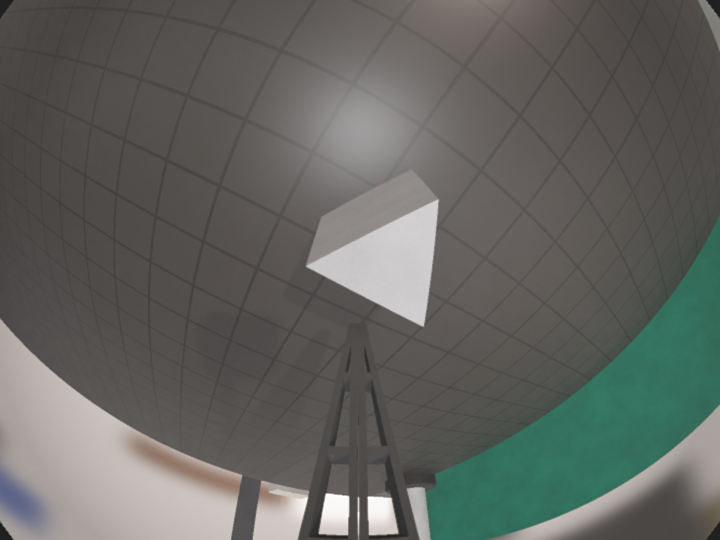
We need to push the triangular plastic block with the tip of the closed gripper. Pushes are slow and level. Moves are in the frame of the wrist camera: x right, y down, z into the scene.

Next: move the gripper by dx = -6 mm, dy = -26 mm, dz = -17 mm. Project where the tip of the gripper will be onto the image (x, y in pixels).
[341, 261]

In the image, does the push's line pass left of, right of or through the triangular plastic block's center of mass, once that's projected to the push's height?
Left of it

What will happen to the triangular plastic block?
It slides, and turns clockwise by about 20° (seen from above).

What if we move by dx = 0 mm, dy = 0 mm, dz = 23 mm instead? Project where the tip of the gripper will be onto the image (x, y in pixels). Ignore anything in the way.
[358, 317]
